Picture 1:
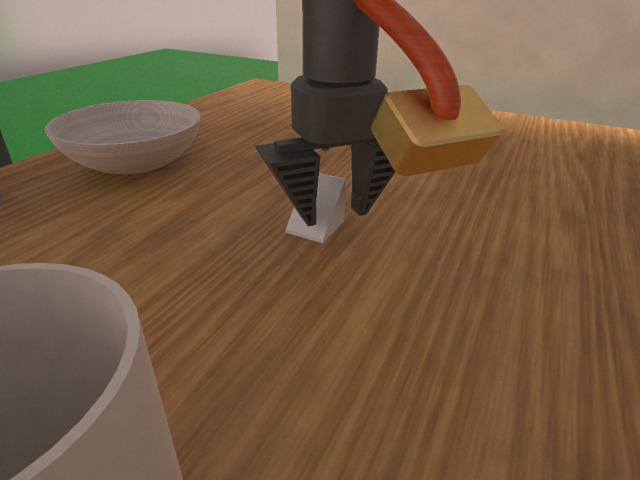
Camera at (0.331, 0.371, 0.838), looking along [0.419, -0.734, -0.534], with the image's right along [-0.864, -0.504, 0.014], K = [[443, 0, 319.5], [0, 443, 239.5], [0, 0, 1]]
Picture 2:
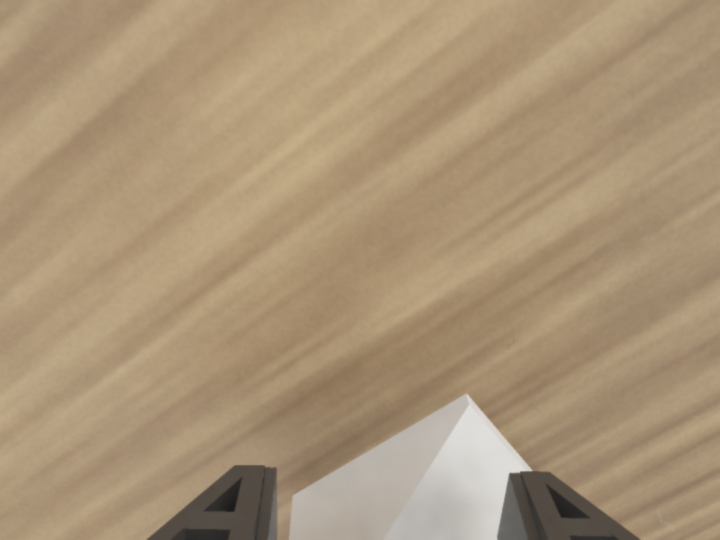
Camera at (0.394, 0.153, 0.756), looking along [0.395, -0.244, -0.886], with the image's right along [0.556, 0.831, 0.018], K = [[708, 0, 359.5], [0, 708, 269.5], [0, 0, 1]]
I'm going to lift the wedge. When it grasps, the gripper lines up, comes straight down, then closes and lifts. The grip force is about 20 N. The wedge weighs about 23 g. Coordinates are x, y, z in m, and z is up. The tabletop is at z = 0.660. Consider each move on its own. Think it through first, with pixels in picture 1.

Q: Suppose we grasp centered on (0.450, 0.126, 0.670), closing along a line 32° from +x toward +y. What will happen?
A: Open fingertips: (320, 236) and (369, 236)
Their height above the table: 0.010 m
Way in: clear.
Between the pads: nothing. They close 0.006 m to the side of it.
Answer: The fingers miss it, and close on air.

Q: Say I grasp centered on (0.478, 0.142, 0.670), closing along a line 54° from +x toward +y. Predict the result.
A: Open fingertips: (277, 241) and (322, 231)
Their height above the table: 0.010 m
Way in: a finger hits the wedge at (325, 221).
Answer: A finger hits the wedge on the way in.
